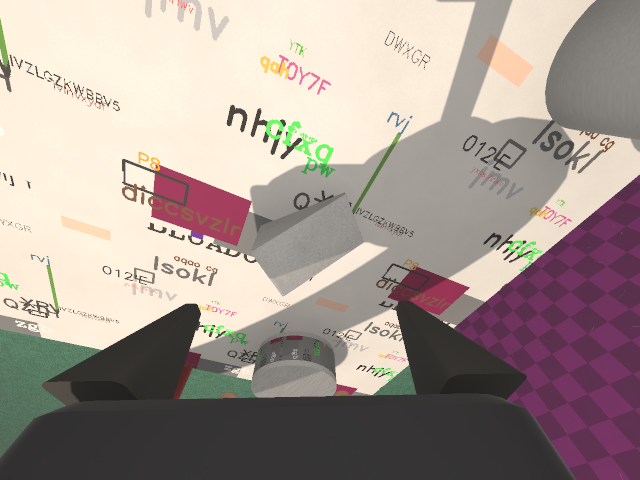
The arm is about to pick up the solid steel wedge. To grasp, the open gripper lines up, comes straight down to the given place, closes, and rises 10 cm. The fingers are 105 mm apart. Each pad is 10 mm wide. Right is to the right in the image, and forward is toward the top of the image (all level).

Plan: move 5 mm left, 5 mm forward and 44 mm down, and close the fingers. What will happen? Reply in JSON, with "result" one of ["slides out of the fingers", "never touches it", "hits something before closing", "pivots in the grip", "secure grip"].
{"result": "slides out of the fingers"}

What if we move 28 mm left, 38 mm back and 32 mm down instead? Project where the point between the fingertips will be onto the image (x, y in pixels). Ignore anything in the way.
(265, 308)

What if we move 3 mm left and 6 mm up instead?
(293, 316)

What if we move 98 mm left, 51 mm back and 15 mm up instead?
(134, 388)

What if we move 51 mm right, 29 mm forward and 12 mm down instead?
(398, 249)

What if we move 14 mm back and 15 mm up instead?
(298, 349)

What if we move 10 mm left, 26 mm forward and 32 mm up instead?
(260, 329)

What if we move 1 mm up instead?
(298, 310)

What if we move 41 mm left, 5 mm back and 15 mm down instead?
(231, 294)
